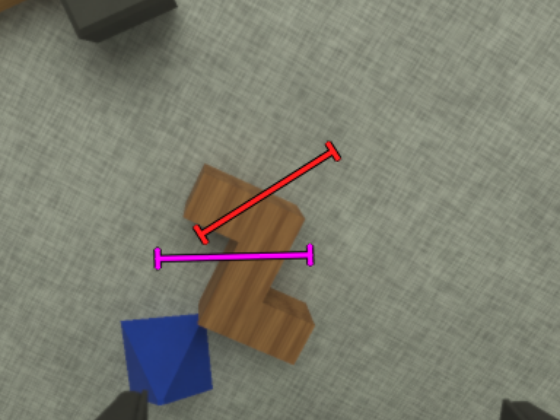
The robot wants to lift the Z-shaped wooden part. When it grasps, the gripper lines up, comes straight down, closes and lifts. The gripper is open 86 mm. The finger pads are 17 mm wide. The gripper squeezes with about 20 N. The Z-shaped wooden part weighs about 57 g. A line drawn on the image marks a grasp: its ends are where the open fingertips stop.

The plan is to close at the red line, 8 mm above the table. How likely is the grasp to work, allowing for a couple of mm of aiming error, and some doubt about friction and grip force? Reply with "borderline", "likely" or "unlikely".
likely
